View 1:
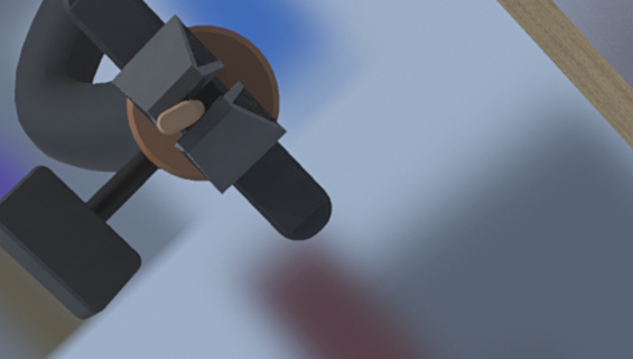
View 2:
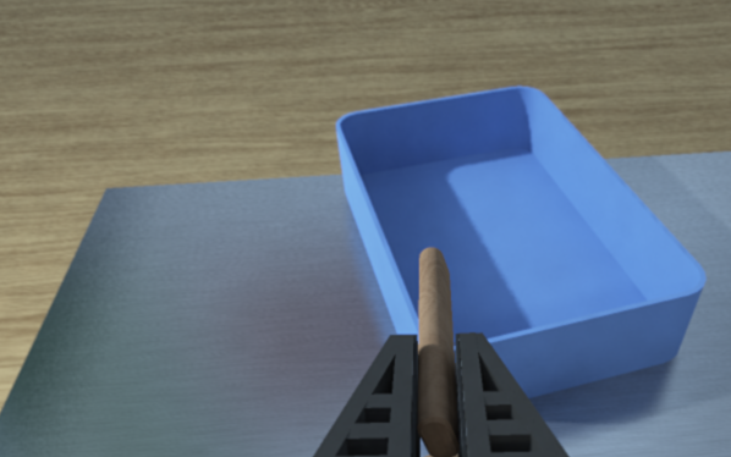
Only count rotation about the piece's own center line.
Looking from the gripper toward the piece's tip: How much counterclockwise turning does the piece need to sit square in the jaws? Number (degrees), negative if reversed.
-17.1
